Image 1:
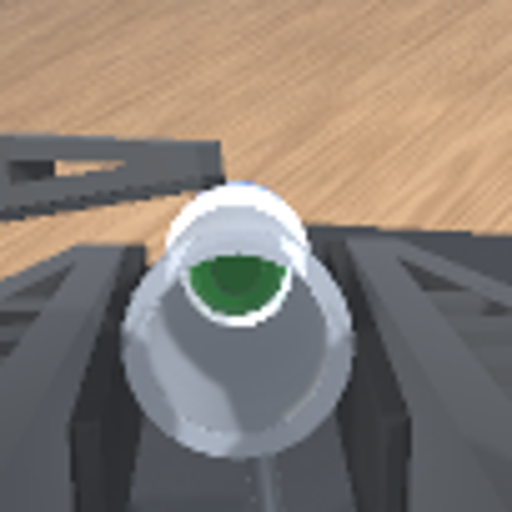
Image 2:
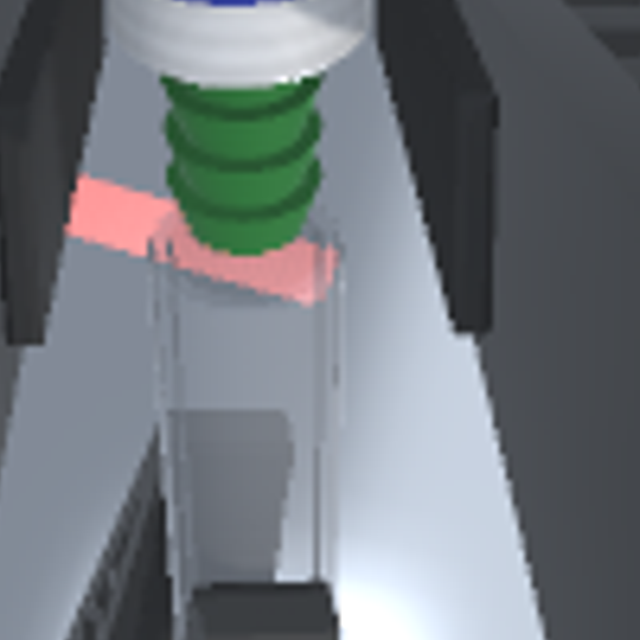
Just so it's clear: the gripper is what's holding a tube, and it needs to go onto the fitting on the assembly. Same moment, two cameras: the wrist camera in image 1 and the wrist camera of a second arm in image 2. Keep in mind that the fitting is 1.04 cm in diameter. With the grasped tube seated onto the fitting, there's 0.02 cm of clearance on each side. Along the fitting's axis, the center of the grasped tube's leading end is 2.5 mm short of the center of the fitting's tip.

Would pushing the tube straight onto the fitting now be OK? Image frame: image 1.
Yes. It's lined up and straight, so slide it straight on.
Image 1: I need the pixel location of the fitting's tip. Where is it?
(236, 270)
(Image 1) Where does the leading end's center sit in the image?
(236, 272)
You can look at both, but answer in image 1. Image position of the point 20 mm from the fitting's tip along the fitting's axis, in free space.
(236, 288)
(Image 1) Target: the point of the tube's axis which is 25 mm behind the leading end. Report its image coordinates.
(237, 297)
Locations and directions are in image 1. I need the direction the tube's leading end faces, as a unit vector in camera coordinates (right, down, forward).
[-0.01, -0.03, 1.00]
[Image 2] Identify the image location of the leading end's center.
(245, 244)
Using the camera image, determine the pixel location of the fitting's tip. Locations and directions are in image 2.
(245, 217)
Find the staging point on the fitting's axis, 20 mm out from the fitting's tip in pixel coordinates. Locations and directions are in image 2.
(250, 418)
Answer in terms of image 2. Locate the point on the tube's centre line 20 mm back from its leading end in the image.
(250, 439)
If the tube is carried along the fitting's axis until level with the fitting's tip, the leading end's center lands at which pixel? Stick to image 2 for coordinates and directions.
(245, 217)
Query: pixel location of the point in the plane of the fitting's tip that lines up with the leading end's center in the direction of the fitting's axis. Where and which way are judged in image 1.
(236, 270)
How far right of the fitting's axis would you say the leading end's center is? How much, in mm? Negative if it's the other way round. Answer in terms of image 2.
0.0
